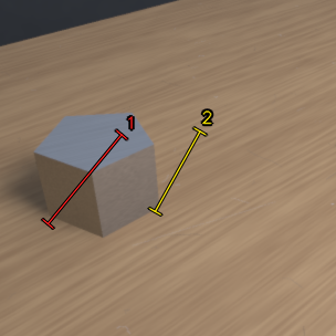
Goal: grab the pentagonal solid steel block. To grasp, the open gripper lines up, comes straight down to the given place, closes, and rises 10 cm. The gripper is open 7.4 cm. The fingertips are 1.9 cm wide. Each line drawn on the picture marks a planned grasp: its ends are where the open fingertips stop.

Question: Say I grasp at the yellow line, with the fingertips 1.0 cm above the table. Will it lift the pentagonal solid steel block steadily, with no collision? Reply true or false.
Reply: false
